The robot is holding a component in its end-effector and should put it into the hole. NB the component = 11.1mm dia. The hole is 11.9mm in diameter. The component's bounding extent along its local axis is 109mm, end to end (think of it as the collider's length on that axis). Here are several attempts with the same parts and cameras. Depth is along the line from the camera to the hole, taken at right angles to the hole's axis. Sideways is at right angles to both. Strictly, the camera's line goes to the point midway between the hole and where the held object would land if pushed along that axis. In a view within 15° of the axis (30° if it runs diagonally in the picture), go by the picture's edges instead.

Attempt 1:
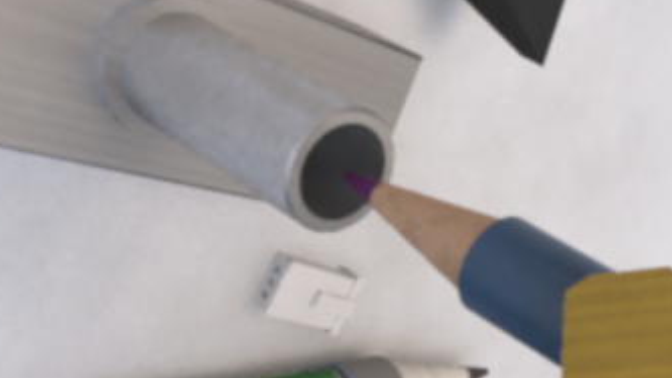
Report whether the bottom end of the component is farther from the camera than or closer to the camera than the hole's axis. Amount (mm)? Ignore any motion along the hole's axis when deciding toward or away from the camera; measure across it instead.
0.1 mm closer
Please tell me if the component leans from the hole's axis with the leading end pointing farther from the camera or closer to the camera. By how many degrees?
2.0° closer
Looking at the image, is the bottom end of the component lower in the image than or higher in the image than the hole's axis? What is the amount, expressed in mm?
0.1 mm lower
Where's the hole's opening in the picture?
[343, 172]
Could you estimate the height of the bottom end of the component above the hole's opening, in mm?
0.8

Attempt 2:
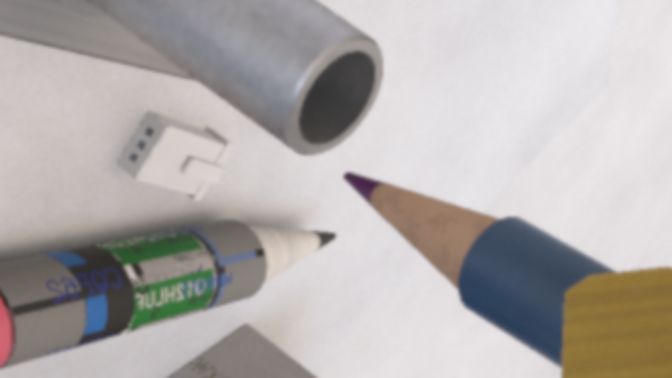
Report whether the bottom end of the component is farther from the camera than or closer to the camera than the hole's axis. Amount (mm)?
4.0 mm farther
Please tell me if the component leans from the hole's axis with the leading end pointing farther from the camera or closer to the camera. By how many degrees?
15.7° farther
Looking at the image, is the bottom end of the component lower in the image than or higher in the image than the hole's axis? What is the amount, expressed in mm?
6.5 mm lower
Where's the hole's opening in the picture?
[338, 98]
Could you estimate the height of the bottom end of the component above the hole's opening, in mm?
4.2

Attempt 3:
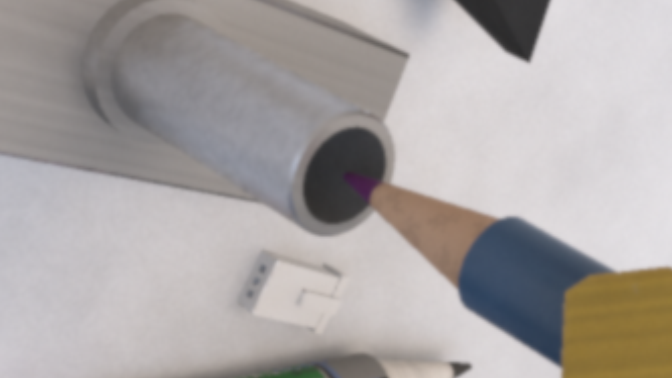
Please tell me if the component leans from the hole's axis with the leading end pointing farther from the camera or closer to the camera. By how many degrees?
0.2° farther
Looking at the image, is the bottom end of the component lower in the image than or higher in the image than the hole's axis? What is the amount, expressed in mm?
0.1 mm higher
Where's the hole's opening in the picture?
[345, 176]
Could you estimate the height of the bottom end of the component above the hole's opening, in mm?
0.2

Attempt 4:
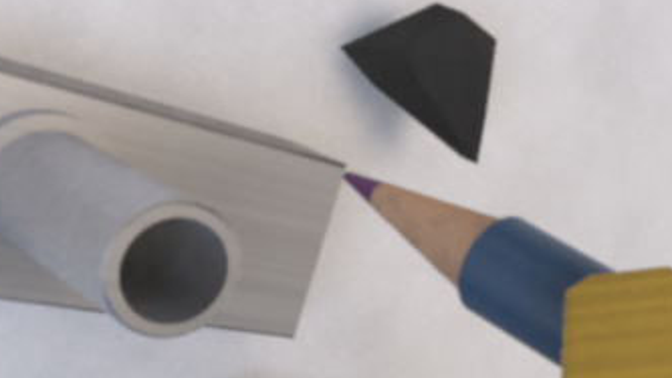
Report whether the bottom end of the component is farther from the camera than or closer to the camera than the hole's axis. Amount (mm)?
11.3 mm farther
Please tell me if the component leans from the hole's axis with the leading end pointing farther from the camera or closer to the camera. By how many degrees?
11.7° closer
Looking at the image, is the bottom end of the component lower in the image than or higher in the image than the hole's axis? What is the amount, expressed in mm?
18.1 mm higher
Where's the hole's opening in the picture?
[175, 271]
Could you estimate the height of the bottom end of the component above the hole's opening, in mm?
2.4

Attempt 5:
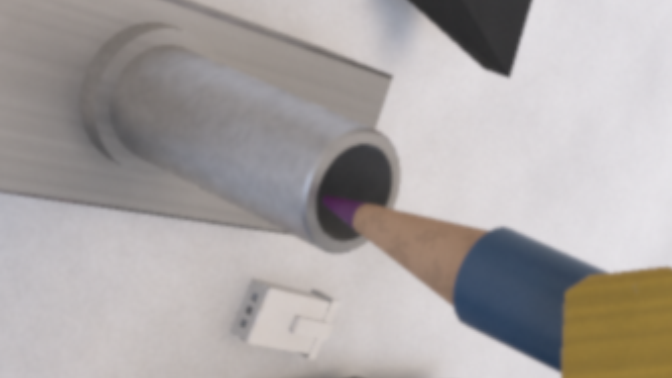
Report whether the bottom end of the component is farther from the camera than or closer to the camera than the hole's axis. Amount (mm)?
4.0 mm closer
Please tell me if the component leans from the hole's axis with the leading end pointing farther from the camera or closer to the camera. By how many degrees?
0.3° closer
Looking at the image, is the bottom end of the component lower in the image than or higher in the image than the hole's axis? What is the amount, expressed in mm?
2.1 mm lower
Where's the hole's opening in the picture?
[355, 193]
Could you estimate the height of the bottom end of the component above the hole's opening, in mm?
0.2

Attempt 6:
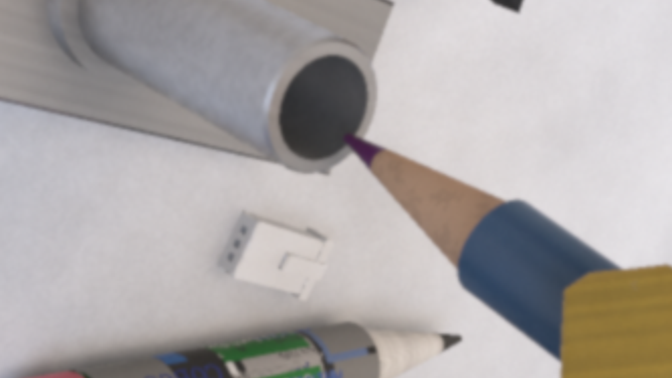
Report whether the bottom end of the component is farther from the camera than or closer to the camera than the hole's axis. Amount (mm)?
4.7 mm farther
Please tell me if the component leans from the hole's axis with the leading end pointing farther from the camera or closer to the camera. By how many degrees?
3.0° closer
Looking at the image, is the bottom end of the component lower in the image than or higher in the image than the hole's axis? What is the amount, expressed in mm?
1.6 mm lower
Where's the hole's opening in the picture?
[324, 108]
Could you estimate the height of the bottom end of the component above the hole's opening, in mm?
0.2

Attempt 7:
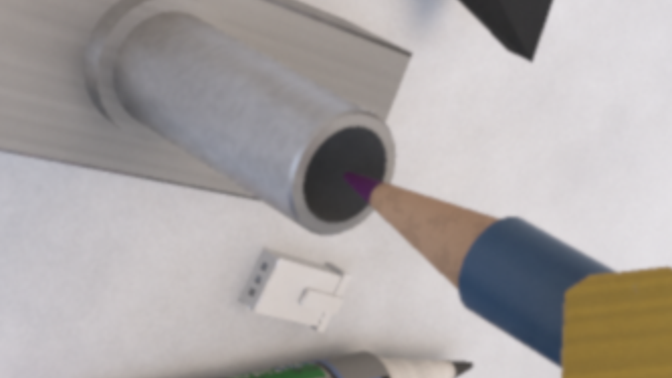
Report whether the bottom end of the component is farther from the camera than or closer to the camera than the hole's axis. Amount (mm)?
0.0 mm
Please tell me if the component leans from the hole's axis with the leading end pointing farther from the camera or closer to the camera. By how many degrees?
0.0°
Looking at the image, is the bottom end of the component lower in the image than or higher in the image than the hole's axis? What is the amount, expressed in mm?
0.0 mm
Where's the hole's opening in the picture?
[346, 175]
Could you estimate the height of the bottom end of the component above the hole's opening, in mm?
0.1

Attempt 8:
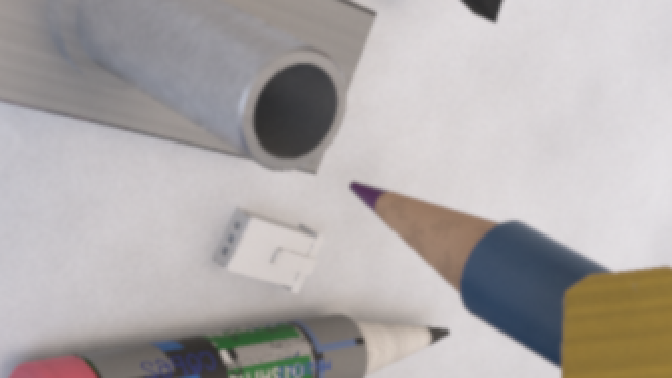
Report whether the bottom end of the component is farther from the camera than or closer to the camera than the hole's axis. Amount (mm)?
2.3 mm farther
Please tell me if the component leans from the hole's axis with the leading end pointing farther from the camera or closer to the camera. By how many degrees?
1.4° farther
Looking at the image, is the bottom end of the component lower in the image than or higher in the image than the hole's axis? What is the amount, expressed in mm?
4.2 mm lower
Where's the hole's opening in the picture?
[296, 111]
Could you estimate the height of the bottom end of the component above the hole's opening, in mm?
11.3
